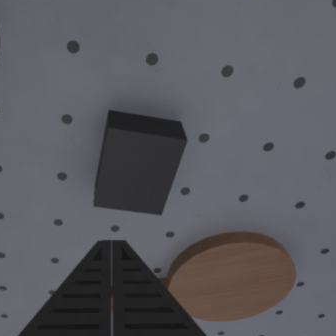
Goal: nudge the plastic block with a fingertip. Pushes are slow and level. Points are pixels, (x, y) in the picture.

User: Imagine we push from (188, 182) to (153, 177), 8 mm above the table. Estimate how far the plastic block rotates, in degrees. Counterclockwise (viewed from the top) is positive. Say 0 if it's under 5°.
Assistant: -17
